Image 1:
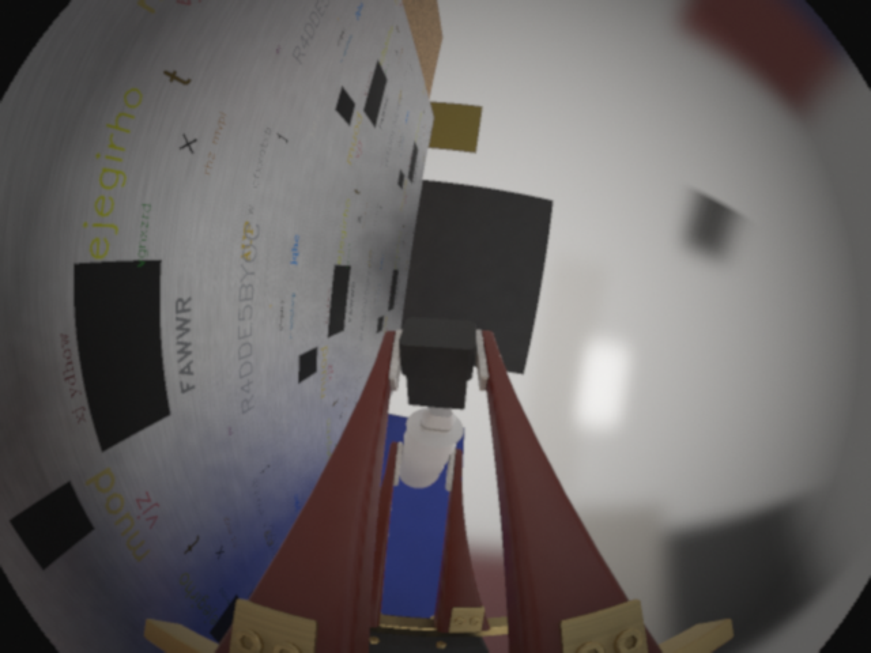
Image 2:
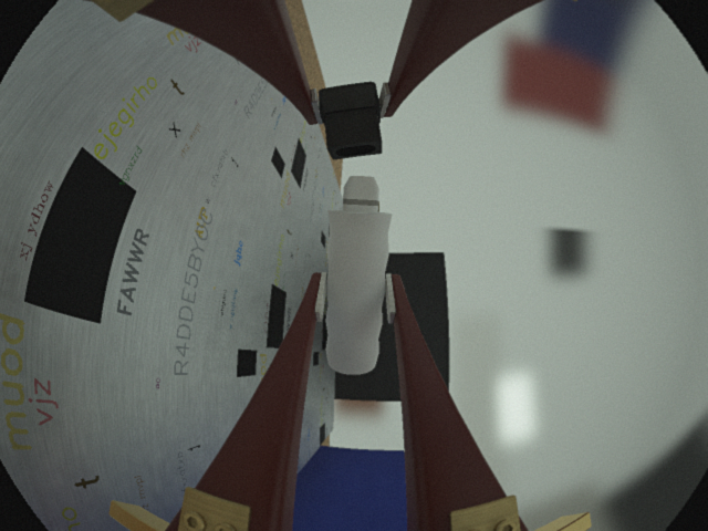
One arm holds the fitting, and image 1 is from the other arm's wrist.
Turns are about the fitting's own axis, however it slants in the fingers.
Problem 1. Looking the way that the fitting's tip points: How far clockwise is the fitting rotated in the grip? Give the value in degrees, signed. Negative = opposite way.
0
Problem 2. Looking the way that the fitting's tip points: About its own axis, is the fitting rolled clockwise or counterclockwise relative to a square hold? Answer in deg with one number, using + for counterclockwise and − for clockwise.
0
